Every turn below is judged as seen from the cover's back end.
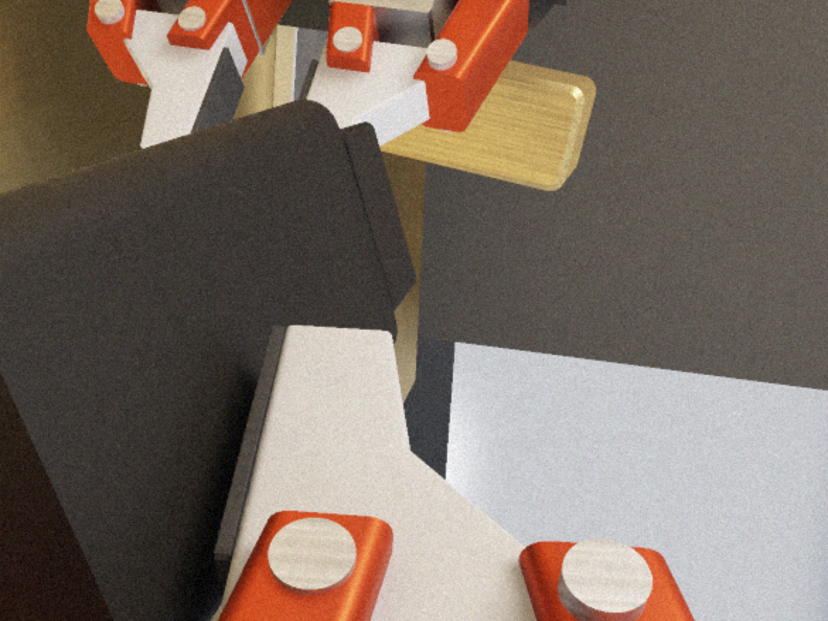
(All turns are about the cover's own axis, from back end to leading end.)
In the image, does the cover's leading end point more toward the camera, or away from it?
away
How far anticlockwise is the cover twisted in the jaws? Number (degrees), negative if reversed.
19
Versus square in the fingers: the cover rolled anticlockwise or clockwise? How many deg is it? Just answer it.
anticlockwise, 19 degrees
